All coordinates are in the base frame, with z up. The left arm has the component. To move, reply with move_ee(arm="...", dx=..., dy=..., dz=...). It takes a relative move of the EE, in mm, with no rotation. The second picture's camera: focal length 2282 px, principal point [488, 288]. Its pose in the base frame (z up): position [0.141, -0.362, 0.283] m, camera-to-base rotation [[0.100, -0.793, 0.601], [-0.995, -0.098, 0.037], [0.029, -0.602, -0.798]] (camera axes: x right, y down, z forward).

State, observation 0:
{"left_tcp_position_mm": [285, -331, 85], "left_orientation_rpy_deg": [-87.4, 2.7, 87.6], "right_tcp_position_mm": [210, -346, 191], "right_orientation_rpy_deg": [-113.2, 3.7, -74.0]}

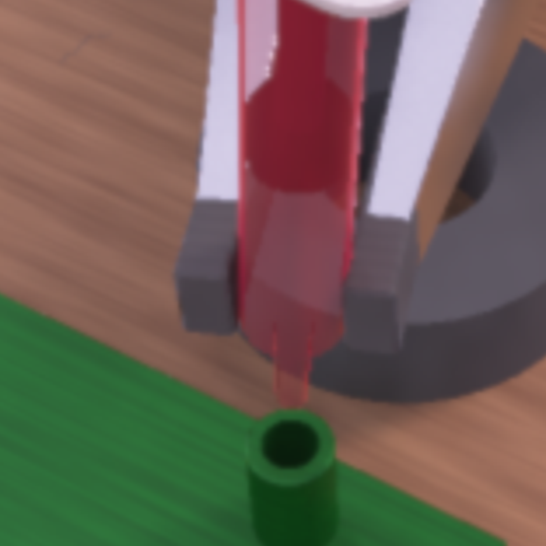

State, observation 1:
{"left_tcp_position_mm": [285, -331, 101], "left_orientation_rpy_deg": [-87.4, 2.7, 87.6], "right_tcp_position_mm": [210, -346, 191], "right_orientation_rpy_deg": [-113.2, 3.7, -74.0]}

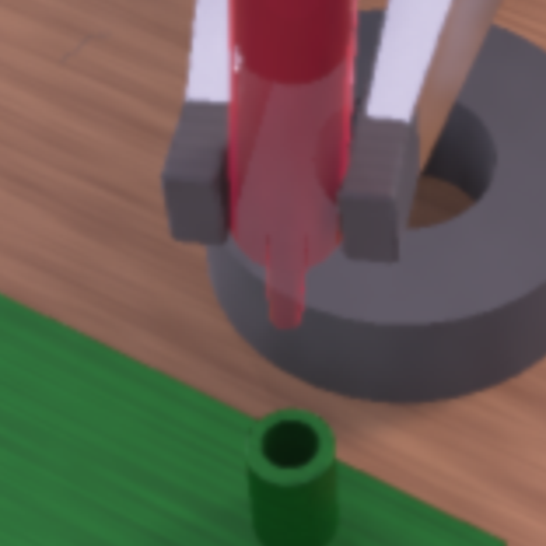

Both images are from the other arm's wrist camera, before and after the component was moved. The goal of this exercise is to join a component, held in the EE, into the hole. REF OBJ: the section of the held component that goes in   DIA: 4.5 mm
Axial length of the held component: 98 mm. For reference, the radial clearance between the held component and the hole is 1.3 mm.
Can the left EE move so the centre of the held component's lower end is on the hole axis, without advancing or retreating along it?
move_ee(arm="left", dx=-2, dy=0, dz=0)
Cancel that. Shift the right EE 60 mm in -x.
move_ee(arm="right", dx=-60, dy=0, dz=0)
